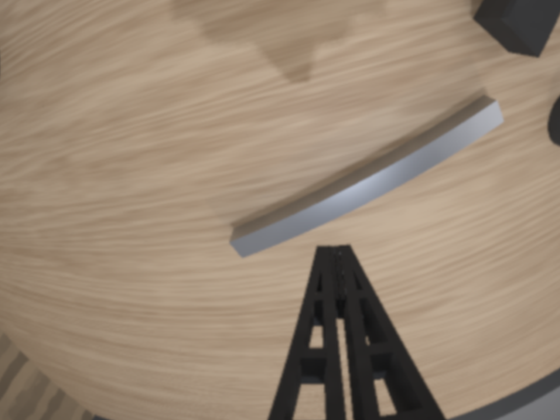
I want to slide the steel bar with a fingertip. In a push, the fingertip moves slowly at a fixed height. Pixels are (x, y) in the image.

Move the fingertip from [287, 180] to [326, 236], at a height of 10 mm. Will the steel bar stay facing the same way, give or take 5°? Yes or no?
No
